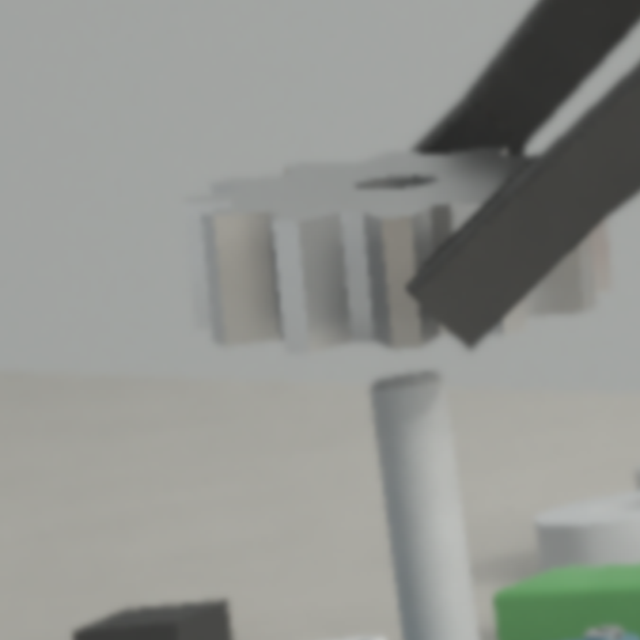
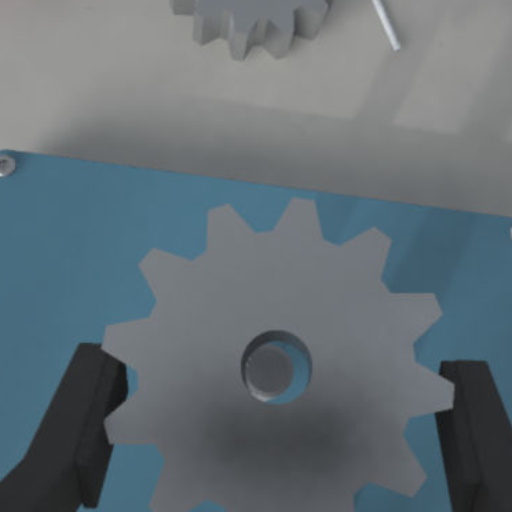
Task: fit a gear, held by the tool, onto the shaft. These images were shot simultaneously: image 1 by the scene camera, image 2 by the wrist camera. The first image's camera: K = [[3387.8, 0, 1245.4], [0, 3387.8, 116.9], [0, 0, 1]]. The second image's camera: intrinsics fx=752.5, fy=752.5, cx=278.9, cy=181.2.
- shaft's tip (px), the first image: (406, 376)
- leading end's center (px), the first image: (406, 306)
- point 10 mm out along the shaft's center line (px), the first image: (396, 306)
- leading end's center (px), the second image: (276, 373)
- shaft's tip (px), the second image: (268, 370)
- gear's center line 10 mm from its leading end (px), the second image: (276, 369)
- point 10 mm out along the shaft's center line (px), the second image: (274, 365)
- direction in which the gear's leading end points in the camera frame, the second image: [0.00, 0.31, 0.95]
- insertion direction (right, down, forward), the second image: [-0.13, 0.33, 0.94]
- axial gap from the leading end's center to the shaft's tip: 10 mm
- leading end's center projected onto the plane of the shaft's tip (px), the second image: (270, 377)
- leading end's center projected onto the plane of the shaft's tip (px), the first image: (415, 374)
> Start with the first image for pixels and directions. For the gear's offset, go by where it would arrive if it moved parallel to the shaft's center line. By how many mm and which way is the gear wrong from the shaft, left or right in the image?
1 mm right
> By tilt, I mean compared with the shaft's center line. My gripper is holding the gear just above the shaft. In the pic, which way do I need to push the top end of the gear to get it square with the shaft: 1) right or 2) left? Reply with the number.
2
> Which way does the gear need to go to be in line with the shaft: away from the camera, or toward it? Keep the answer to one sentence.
It needs to go toward the camera.
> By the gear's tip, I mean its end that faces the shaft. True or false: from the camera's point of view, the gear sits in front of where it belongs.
False
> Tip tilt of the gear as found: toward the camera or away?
As found, the tip is tilted 7.3° away from the camera.
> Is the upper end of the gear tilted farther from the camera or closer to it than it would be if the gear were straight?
closer
